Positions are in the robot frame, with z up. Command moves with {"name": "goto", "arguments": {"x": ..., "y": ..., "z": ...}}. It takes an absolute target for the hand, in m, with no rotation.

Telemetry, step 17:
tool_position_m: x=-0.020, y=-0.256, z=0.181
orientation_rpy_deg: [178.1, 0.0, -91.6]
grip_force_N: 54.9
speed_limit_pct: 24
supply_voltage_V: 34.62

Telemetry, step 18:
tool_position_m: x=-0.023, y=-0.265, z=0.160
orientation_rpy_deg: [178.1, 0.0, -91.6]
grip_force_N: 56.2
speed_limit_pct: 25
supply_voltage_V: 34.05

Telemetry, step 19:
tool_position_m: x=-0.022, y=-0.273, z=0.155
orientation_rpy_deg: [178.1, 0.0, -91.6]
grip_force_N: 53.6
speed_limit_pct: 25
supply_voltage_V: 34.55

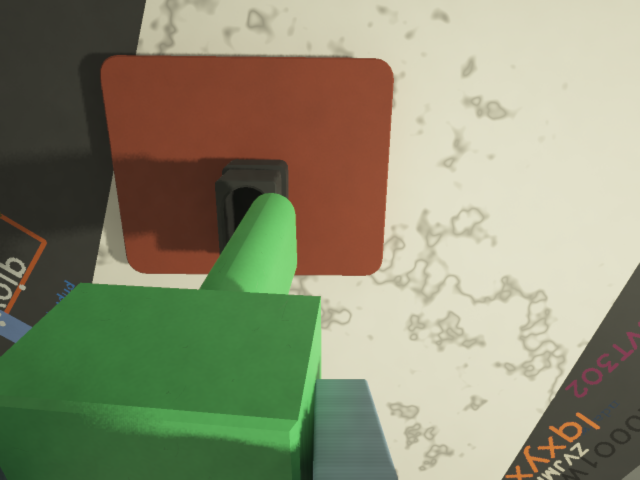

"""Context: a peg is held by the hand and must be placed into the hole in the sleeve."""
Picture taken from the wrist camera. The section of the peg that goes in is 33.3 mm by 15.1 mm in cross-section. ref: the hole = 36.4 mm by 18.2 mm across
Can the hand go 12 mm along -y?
{"name": "goto", "arguments": {"x": -0.022, "y": -0.285, "z": 0.155}}
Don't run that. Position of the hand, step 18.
x=-0.023, y=-0.265, z=0.160
